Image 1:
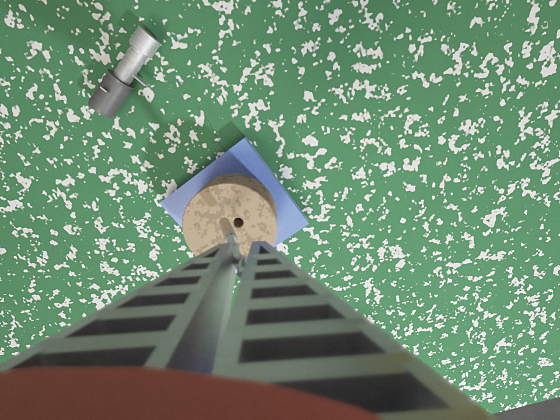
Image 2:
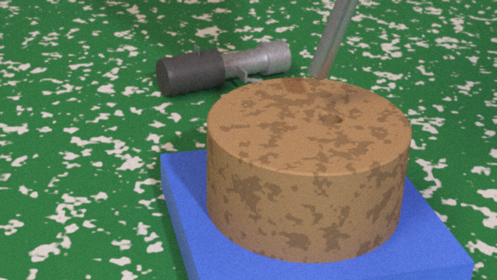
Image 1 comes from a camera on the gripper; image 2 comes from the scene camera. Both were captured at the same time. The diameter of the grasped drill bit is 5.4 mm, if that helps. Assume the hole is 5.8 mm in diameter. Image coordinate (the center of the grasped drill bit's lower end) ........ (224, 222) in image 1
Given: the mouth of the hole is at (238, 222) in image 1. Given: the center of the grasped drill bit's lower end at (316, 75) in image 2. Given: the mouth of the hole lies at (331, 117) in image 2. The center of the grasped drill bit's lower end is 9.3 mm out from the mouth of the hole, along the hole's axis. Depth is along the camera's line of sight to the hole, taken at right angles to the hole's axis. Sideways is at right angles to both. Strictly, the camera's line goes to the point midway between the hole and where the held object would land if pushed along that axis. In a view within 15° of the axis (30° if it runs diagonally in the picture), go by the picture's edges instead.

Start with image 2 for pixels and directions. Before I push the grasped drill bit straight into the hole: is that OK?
Not yet. Swing the grasped drill bit's rear end 17° left, pivoting on its leading end. Shift the grasped drill bit 4.8 mm right and 5.4 mm closer to the camera. Then push it straight in.
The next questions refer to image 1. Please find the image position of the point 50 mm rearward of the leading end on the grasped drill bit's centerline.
(238, 256)
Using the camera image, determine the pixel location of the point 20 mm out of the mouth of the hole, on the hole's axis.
(233, 237)
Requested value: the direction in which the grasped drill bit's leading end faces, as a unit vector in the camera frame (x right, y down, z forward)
[-0.30, -0.20, 0.93]
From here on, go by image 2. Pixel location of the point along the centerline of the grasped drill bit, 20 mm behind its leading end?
(344, 7)
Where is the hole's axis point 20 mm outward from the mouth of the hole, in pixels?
(337, 47)
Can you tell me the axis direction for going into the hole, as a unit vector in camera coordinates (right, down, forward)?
[-0.03, 0.87, 0.49]
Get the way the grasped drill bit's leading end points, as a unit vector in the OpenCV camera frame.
[-0.32, 0.83, 0.47]
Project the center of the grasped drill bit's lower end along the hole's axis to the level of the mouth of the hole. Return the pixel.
(314, 106)
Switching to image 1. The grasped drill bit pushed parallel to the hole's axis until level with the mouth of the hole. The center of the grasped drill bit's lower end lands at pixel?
(227, 216)
